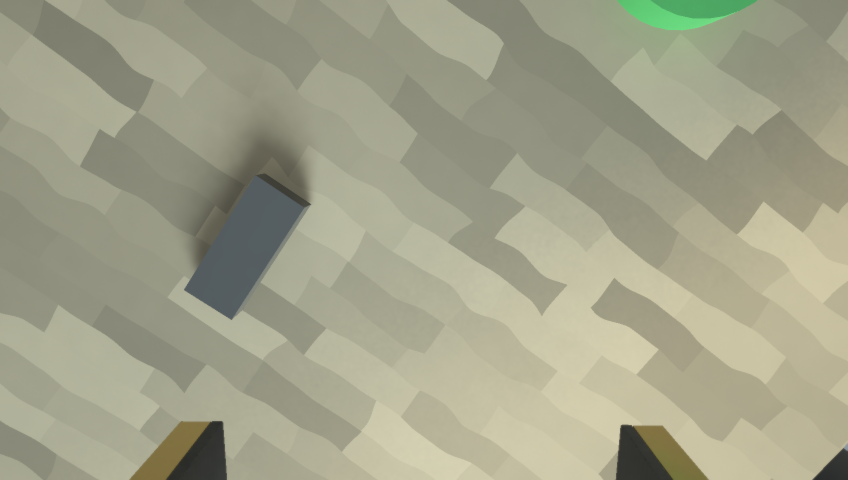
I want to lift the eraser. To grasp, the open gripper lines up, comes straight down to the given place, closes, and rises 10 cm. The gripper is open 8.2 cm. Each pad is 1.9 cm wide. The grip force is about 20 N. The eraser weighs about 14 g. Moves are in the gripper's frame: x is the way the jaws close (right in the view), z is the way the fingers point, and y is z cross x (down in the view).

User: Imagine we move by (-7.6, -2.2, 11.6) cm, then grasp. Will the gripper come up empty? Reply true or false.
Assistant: false

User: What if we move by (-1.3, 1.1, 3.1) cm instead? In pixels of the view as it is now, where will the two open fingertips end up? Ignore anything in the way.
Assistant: (226, 428) and (524, 430)

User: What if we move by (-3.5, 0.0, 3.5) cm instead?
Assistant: (149, 381) and (443, 384)

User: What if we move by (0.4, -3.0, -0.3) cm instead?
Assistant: (229, 331) and (653, 335)

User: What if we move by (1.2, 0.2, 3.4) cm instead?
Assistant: (318, 394) and (614, 396)
